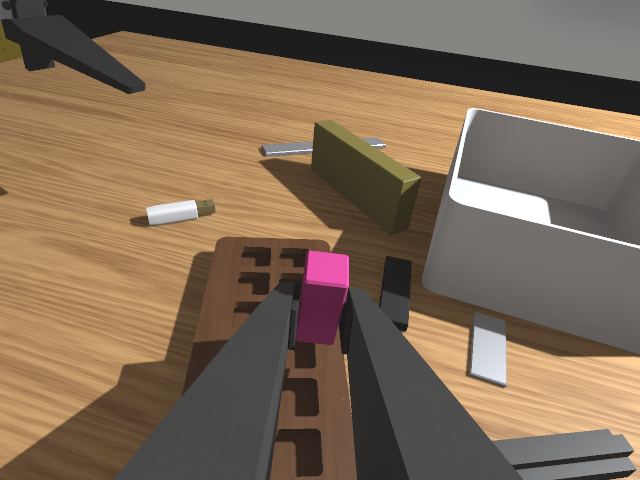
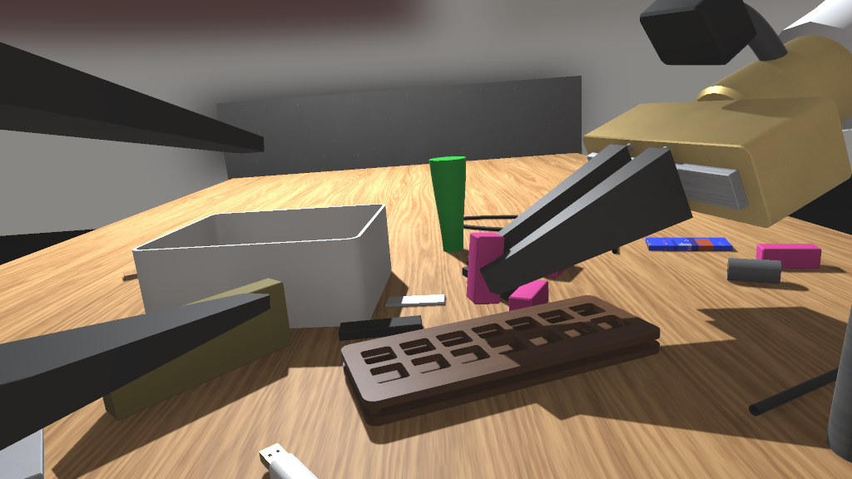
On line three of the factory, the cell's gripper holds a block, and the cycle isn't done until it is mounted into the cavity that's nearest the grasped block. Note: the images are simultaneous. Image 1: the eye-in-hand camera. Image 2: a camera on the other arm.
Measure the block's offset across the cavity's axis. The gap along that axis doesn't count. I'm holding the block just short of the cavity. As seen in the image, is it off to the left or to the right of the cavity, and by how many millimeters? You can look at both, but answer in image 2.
To the left, 3 mm
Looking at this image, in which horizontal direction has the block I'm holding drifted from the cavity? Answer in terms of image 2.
To the left.
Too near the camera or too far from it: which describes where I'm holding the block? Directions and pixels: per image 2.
Too far from it.
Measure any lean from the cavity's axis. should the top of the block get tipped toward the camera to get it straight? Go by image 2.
yes
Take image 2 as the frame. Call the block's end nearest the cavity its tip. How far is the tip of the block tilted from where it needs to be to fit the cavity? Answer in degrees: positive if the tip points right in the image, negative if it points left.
-6°
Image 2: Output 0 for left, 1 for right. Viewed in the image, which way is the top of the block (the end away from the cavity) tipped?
1
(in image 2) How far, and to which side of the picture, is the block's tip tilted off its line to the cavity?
6° to the left
